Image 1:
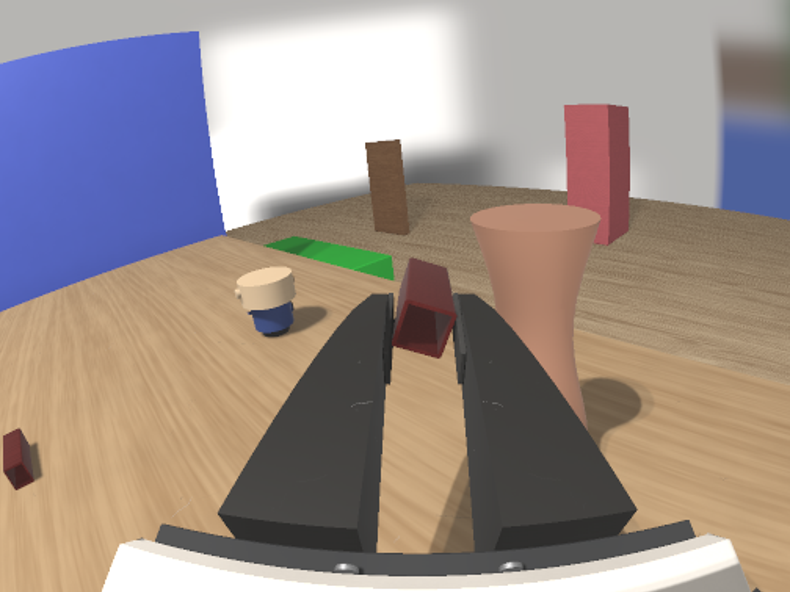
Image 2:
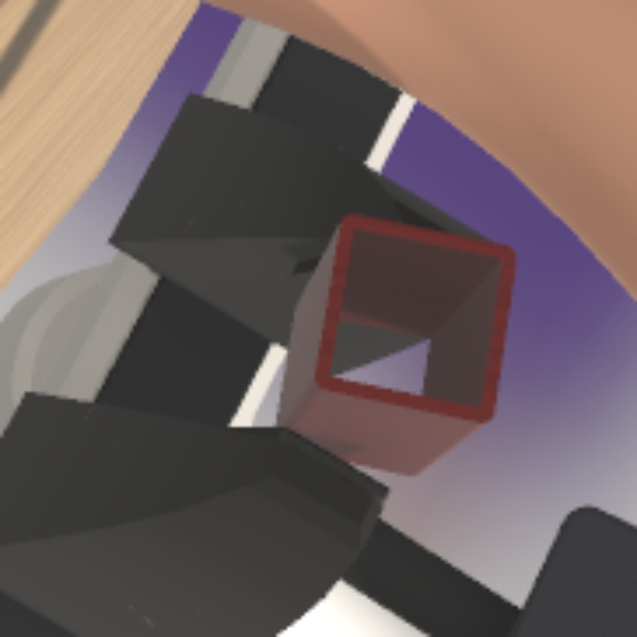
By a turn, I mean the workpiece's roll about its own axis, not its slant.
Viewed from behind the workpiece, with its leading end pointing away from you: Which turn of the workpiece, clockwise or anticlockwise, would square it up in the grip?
Anticlockwise
